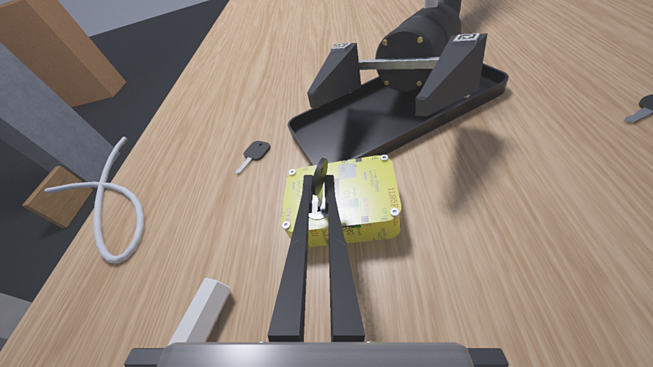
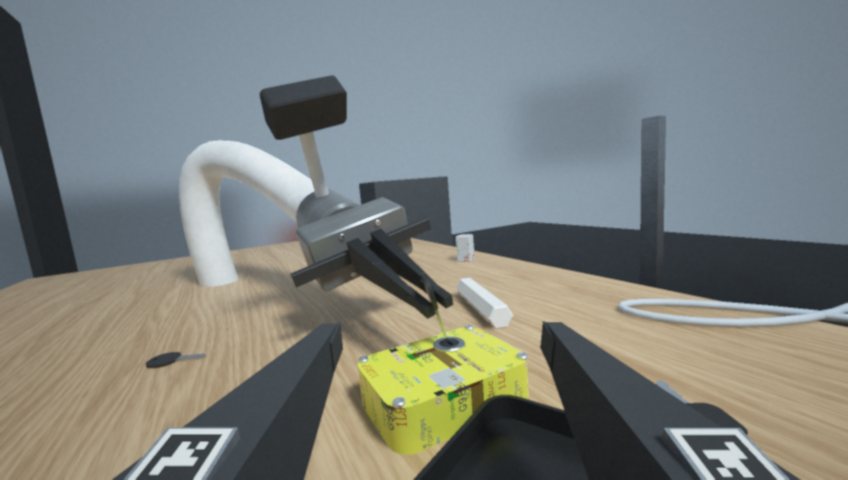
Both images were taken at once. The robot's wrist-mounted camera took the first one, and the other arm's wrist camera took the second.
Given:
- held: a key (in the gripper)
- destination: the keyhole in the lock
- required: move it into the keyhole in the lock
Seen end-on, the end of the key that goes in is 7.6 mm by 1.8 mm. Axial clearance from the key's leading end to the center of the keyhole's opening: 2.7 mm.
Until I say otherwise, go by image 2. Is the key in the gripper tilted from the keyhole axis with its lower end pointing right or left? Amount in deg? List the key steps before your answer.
Lower end at (446, 339)
30 mm back along its center line: (432, 298)
If it were straight, that would be at (443, 295)
The difference has a component of 10.9 px left
At about 1.54 px/mm, that's 10.9 / 1.54 = 7.1 mm
Its top leans asin(7.1 / 30) = 14° that way, so its lower end points right
Answer: 14° right

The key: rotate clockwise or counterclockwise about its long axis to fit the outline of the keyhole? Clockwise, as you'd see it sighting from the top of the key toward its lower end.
Counterclockwise

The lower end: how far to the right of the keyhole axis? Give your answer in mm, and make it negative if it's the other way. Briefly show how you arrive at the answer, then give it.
Lower end at (446, 339), keyhole at (449, 342)
Gap along the axis ≈ 2.7 mm
Pushed straight in, it lands at (446, 343)
Its miss has a component of 2.6 px left
Scale that way ≈ 1.5 px/mm
Offset = 2.6 / 1.5 = 1.7 mm
Answer: -1.7

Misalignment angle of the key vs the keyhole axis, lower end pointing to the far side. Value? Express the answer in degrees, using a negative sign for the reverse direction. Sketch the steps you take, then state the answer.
If it were straight, the key would be seen about 66° from end-on
It's seen about 63° from end-on
Its top leans 66 - 63 = 3° to the near side, so its lower end points to the far side
Answer: 3

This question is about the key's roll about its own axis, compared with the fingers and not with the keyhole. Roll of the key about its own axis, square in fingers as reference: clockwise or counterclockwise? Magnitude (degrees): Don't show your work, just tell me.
20° clockwise

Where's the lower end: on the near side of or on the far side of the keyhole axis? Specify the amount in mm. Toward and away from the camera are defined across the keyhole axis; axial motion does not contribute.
0.3 mm to the near side

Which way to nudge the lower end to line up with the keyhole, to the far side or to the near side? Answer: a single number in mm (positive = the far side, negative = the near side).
0.3
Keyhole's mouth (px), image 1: (318, 207)
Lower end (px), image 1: (320, 205)
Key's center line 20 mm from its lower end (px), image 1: (319, 190)
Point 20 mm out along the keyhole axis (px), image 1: (312, 191)
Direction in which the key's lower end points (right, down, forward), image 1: [0.00, 0.59, 0.81]
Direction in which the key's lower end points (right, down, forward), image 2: [0.32, 0.93, 0.20]
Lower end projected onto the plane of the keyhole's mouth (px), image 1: (320, 207)

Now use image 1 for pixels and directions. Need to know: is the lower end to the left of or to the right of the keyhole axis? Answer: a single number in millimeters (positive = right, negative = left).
1.4

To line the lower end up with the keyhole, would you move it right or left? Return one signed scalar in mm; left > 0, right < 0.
1.4
